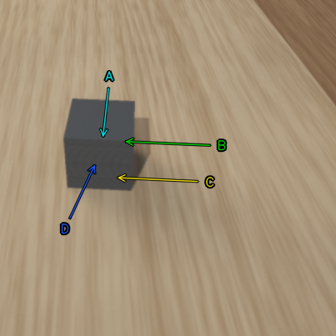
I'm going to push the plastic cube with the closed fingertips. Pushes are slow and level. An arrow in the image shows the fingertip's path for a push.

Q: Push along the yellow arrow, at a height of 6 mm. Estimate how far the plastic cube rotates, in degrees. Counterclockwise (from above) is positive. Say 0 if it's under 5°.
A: -37
